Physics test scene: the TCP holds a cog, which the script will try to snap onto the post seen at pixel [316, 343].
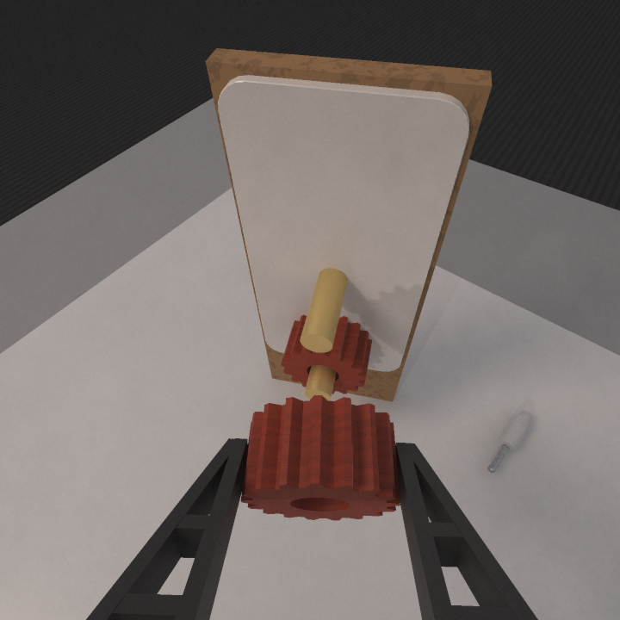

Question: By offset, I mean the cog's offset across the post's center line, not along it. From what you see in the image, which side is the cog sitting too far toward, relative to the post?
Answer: The right

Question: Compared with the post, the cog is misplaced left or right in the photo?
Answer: Right

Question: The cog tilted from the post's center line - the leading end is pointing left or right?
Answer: left

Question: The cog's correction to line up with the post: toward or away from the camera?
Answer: Away

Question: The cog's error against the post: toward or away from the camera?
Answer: Toward

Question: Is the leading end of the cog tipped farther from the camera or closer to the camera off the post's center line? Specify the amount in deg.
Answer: farther, 1.3°

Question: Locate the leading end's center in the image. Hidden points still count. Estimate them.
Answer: (321, 425)

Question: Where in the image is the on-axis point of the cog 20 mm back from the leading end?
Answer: (320, 502)

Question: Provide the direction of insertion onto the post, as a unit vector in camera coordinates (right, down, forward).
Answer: [0.21, -0.78, 0.59]

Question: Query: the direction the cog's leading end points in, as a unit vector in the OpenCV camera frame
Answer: [0.03, -0.80, 0.60]

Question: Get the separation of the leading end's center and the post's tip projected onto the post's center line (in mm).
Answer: 35 mm

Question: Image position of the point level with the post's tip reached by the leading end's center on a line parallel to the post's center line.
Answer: (343, 325)

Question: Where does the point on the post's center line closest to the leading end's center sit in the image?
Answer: (292, 437)
